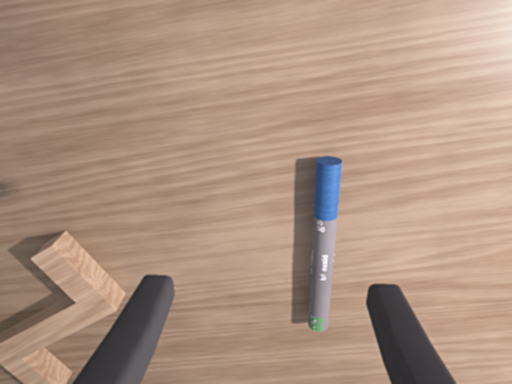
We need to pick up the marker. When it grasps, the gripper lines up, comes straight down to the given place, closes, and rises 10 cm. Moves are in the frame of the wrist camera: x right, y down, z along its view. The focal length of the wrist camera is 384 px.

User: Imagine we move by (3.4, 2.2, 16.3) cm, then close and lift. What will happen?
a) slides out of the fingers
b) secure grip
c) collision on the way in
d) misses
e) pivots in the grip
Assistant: b
